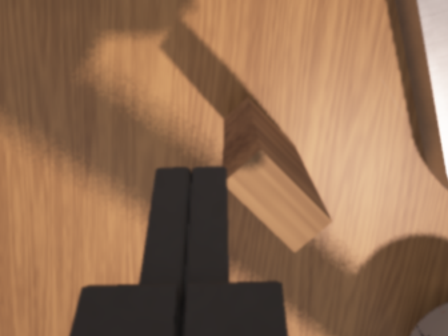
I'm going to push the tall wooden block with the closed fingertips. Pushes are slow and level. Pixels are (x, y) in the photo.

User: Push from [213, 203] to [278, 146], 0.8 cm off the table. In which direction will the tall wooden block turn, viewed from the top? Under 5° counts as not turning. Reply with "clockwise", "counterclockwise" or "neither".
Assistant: counterclockwise
